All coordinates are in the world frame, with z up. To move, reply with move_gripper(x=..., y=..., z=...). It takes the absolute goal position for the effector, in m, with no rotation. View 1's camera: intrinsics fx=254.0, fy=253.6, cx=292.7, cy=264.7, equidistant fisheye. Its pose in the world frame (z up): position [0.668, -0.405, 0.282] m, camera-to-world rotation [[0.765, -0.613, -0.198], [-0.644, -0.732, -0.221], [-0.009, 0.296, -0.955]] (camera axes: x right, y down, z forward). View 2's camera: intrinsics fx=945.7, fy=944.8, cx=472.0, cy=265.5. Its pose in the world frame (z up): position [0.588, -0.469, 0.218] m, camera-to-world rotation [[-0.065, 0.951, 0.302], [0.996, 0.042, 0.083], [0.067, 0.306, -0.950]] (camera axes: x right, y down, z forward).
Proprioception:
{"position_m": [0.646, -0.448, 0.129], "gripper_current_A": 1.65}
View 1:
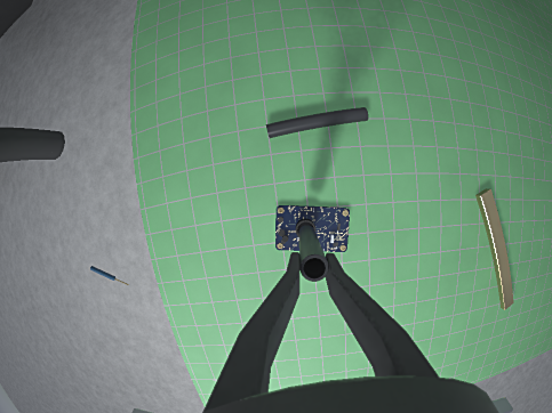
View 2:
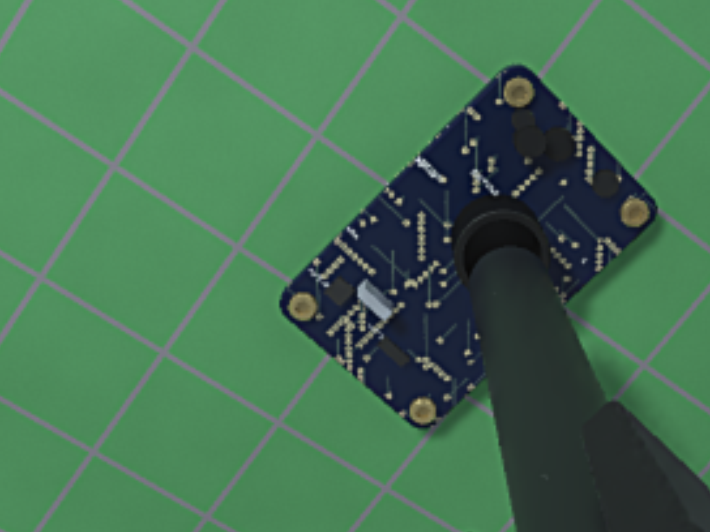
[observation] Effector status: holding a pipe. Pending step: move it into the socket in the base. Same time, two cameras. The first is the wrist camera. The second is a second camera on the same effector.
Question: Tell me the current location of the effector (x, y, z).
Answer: [0.646, -0.448, 0.129]
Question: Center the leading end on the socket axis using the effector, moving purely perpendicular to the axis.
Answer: move_gripper(x=0.646, y=-0.448, z=0.129)
